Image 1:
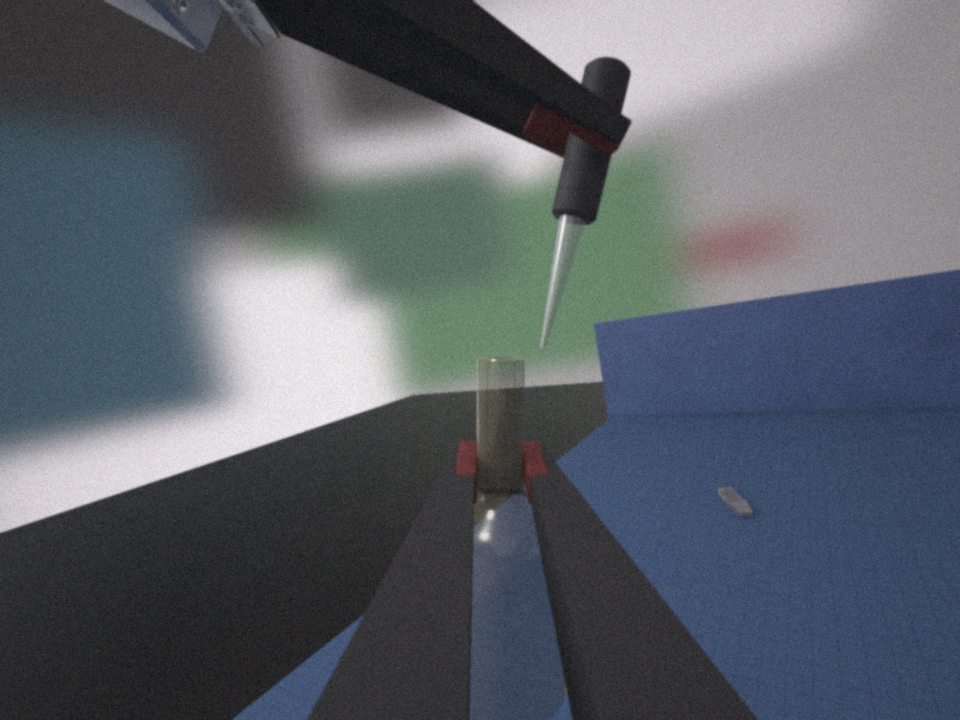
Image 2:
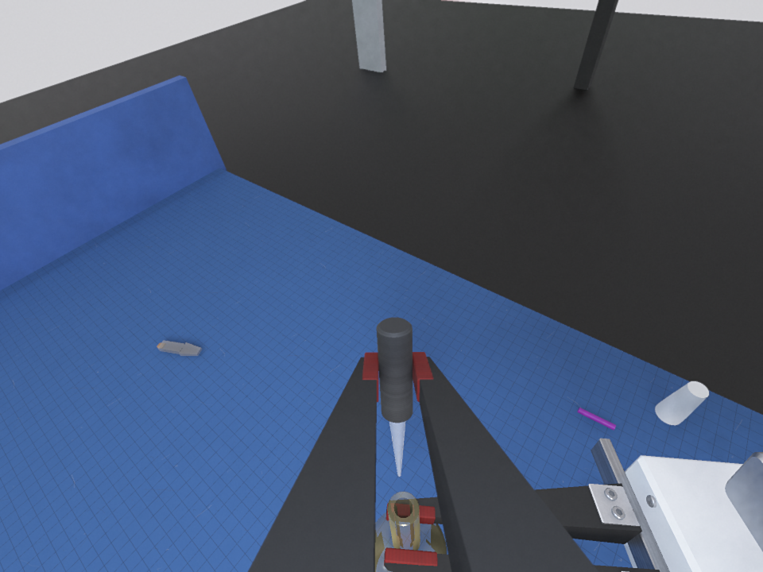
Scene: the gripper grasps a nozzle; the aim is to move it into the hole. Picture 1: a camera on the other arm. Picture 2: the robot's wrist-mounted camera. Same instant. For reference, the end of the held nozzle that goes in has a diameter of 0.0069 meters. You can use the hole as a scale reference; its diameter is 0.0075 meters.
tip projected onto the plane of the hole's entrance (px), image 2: (399, 477)
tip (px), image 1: (542, 347)
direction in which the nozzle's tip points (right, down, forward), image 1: [-0.22, 0.97, 0.09]
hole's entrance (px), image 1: (500, 357)
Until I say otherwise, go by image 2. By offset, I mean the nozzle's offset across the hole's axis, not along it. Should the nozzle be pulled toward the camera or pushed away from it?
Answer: pulled
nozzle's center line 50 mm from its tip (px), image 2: (396, 381)
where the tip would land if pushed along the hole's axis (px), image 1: (542, 357)
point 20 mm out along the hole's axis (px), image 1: (501, 282)
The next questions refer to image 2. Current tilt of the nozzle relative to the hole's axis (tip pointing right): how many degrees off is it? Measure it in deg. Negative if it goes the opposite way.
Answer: -2
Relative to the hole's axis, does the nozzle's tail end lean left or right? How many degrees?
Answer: right, 2 degrees
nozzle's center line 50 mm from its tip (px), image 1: (586, 162)
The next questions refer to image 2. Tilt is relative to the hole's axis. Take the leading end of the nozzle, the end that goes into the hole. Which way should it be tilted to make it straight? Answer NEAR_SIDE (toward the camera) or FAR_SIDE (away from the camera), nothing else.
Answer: FAR_SIDE
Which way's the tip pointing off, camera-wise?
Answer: Toward the camera.
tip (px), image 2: (399, 475)
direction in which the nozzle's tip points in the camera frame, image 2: [0.04, 0.90, 0.43]
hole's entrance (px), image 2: (403, 507)
